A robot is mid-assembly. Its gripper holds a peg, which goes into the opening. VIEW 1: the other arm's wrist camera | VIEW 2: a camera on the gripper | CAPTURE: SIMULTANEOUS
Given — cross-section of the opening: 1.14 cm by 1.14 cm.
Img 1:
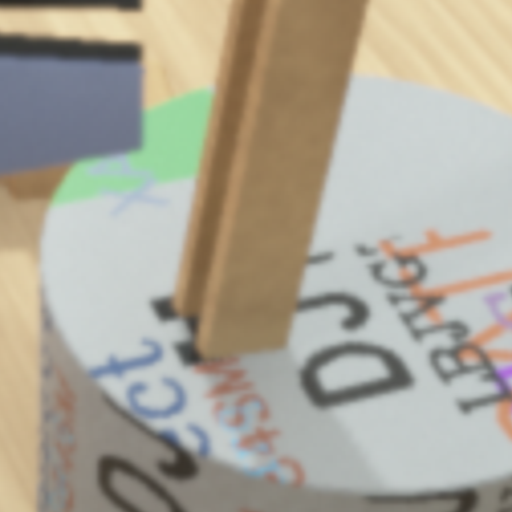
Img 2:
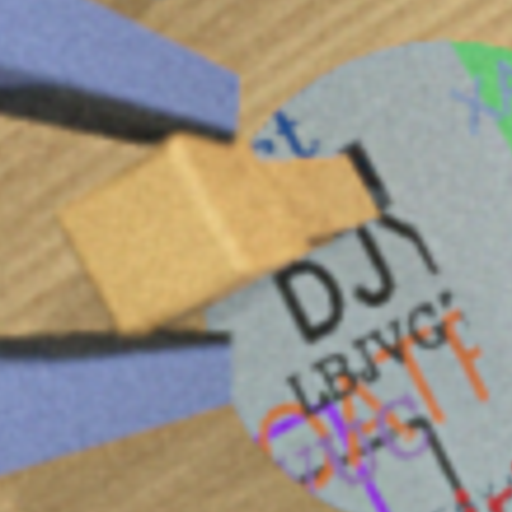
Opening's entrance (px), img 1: (213, 322)
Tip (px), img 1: (228, 325)
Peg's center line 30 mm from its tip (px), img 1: (277, 103)
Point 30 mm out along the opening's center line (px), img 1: (228, 113)
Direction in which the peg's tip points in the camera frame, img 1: [-0.15, 0.84, 0.52]
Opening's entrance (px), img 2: (343, 190)
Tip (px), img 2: (334, 202)
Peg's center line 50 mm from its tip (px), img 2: (247, 220)
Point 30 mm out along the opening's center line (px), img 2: (276, 175)
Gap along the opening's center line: 1.0 mm
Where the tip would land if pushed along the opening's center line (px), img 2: (336, 202)
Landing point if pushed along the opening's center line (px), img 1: (228, 332)
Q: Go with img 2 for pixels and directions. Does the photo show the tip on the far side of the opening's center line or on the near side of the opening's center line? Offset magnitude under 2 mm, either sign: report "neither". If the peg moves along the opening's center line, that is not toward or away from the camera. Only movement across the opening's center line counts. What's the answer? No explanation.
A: neither
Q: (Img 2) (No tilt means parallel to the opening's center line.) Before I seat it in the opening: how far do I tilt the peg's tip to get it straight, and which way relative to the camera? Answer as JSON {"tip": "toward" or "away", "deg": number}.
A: {"tip": "toward", "deg": 7}
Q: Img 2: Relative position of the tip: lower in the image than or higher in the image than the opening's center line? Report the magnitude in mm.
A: Lower, 2.1 mm
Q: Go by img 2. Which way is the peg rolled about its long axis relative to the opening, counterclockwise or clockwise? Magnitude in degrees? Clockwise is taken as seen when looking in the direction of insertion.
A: 0°
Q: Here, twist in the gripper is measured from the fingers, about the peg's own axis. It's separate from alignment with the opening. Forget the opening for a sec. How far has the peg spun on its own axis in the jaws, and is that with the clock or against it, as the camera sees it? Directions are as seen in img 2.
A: 30 degrees against the clock
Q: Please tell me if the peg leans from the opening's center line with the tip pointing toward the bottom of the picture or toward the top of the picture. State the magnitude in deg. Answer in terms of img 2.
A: Up, 4°
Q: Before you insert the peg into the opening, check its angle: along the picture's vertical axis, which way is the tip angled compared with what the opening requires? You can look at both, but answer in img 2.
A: Up
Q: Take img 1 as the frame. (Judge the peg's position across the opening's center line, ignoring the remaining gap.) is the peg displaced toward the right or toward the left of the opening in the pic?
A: toward the right
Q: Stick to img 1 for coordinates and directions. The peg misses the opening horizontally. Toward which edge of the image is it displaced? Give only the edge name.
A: right
